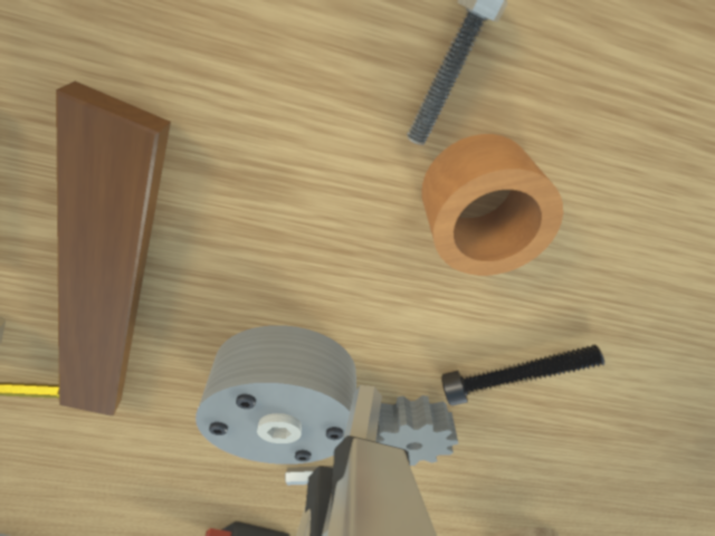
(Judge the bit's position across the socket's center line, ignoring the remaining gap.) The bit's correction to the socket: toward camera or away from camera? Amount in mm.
Away from camera, 28.1 mm.

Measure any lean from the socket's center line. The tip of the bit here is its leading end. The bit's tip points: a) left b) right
b

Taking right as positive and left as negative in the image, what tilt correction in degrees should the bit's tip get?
-11°

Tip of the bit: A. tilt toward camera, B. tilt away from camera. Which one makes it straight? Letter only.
A

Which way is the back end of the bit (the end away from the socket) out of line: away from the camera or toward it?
Toward it

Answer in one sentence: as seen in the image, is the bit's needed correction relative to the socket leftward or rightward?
Its needed correction is leftward.

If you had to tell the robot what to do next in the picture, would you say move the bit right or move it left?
I'd say move it left.

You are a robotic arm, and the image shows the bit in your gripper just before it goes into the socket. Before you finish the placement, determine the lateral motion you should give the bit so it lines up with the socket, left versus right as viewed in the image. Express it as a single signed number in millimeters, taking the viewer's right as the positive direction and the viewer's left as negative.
-27.2 mm

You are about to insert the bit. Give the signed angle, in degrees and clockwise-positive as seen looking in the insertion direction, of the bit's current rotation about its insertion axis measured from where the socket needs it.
-11°

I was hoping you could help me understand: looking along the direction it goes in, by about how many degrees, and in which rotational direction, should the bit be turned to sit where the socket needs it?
11° clockwise

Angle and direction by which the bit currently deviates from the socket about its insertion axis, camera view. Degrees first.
11° counterclockwise
